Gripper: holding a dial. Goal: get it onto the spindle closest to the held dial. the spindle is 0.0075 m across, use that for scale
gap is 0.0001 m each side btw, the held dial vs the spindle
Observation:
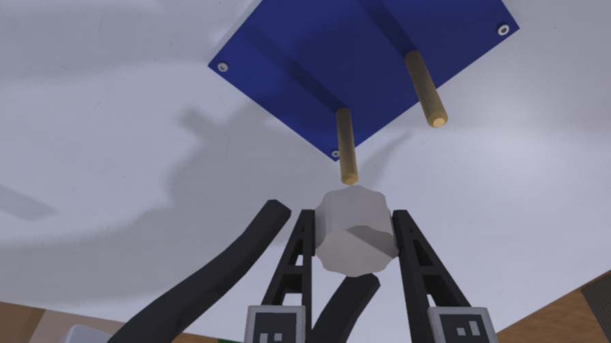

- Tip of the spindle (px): (350, 182)
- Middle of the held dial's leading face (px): (352, 211)
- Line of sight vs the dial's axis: 47 degrees
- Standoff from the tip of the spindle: 15.2 mm
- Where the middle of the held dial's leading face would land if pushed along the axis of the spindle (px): (349, 184)

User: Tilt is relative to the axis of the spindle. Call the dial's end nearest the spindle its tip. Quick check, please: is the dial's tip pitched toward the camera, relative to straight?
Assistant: No

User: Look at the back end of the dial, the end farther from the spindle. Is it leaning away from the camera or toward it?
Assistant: Toward it

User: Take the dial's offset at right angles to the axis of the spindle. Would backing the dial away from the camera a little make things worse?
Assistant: Yes

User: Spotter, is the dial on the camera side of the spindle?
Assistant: No

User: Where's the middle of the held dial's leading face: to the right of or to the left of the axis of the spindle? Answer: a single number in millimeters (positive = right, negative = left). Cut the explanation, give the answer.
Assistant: -0.4
